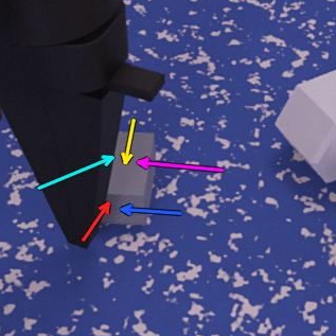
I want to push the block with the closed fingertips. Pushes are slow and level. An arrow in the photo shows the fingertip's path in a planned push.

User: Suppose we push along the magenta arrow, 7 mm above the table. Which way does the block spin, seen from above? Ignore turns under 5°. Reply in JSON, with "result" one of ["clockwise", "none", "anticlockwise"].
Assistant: {"result": "anticlockwise"}
